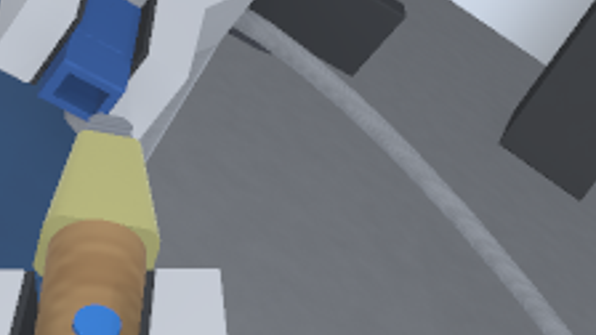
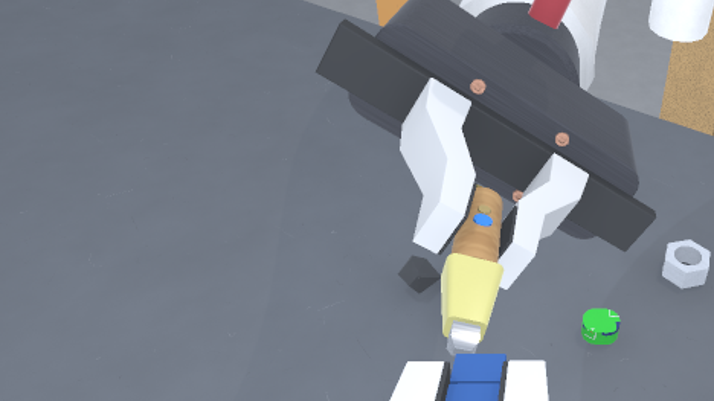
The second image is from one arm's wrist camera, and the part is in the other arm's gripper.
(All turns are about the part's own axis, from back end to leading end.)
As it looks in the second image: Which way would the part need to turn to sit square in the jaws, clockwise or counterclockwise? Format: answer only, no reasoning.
Clockwise
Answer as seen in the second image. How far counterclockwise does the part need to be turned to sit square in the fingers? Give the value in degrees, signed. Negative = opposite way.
-15
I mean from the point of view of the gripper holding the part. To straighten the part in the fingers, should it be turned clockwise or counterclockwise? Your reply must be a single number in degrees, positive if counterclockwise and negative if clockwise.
+15
